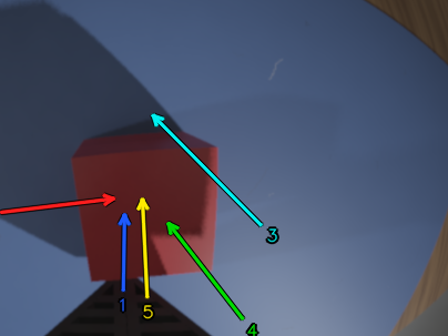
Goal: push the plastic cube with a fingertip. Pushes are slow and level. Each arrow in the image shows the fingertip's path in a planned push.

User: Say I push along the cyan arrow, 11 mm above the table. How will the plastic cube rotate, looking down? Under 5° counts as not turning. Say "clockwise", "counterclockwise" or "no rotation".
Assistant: counterclockwise
